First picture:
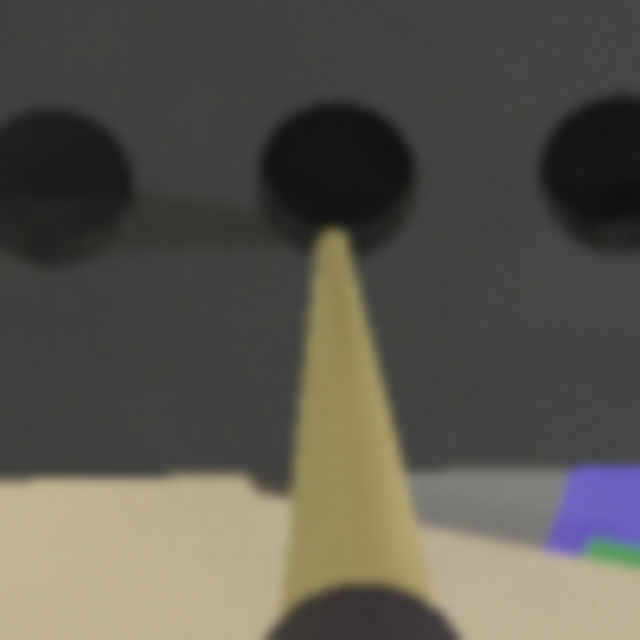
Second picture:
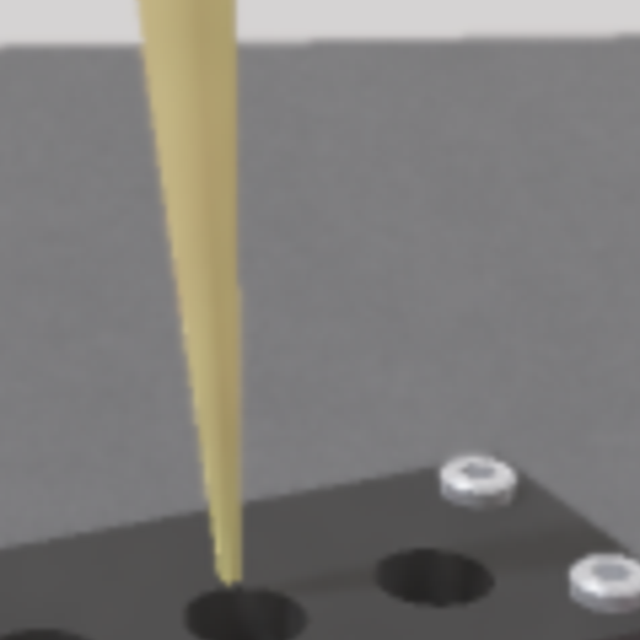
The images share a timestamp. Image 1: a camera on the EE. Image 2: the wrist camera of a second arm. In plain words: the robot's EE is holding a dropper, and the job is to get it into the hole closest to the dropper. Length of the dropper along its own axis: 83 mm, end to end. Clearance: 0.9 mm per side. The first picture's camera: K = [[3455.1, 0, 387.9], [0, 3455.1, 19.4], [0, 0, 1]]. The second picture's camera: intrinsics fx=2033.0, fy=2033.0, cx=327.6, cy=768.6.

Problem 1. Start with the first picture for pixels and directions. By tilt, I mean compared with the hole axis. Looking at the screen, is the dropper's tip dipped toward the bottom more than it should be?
No
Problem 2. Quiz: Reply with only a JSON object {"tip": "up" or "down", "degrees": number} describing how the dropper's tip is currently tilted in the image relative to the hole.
{"tip": "up", "degrees": 8}
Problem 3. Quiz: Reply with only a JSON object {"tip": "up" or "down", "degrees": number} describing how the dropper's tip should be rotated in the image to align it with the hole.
{"tip": "down", "degrees": 8}
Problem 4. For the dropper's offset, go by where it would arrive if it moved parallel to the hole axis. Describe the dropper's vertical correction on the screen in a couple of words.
Move it up
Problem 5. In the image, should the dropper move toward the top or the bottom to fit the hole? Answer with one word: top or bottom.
top
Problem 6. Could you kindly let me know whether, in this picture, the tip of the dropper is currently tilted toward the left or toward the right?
The tip is tilted toward the left.
